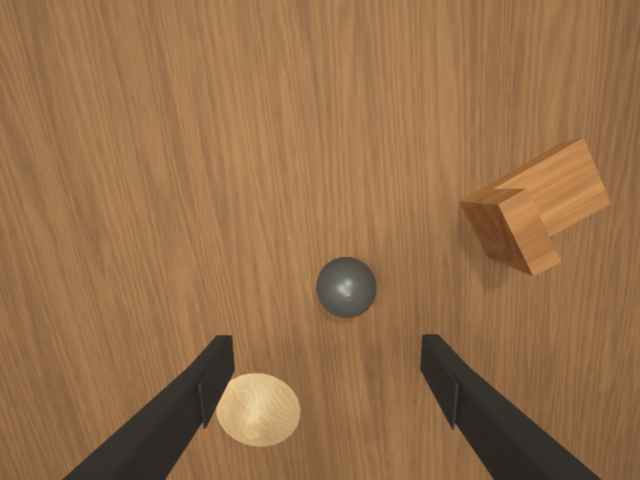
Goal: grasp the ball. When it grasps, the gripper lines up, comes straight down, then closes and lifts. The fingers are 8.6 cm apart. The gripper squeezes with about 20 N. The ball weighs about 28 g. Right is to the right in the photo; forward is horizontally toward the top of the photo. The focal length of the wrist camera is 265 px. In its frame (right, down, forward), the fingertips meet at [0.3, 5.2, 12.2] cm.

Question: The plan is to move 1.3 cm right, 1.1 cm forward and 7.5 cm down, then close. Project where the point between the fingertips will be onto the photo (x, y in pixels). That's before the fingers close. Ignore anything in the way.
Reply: [343, 276]

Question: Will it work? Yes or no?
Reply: Yes

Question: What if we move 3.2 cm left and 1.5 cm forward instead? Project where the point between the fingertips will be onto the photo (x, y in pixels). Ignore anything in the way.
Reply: [255, 321]

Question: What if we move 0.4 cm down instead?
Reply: [326, 347]
